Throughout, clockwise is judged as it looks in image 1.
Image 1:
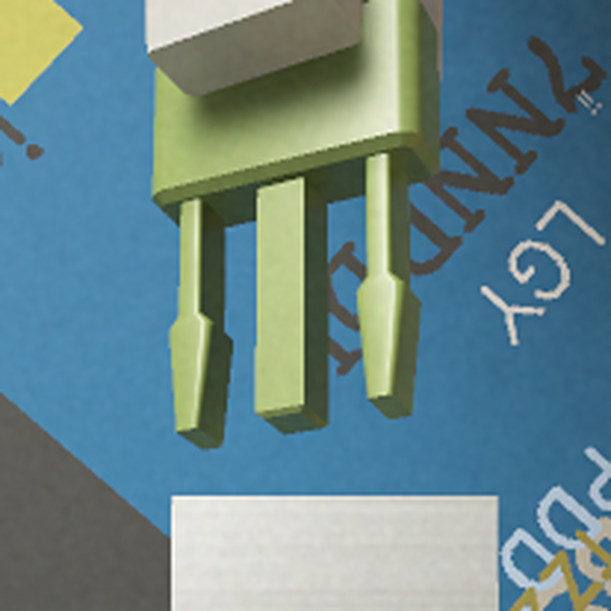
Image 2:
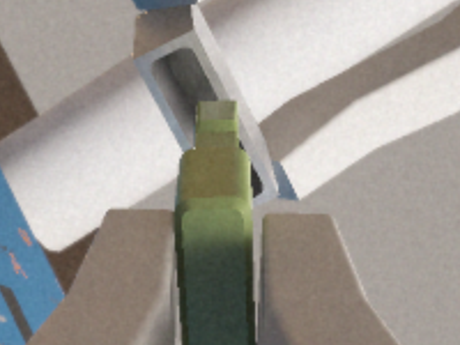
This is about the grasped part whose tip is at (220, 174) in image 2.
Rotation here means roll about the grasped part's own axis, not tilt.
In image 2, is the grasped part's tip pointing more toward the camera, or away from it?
away

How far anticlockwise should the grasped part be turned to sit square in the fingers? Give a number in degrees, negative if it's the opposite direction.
4

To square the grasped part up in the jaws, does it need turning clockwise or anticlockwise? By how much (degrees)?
anticlockwise, 4°
